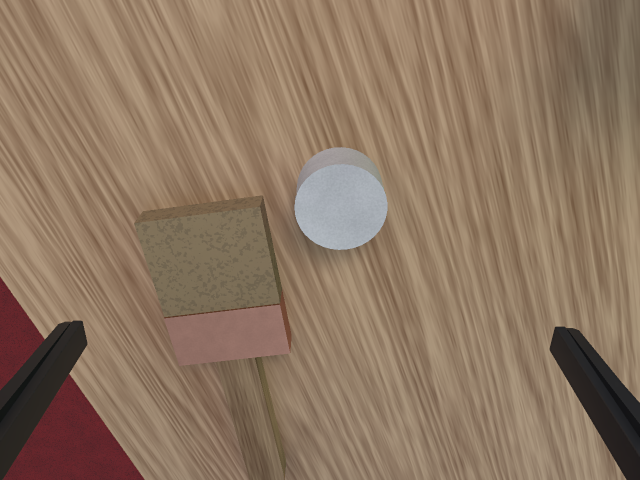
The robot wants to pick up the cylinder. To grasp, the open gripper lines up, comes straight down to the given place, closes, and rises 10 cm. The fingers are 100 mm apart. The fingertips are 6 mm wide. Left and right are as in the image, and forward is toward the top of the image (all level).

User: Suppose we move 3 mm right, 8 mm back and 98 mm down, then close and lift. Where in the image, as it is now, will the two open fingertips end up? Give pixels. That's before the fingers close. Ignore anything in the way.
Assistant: (197, 196) and (459, 200)

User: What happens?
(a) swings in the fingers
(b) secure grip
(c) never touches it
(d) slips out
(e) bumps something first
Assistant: b

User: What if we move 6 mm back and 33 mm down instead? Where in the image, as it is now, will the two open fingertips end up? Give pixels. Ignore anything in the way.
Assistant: (137, 278) and (501, 282)

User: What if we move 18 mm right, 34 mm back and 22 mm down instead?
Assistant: (203, 384) and (562, 388)
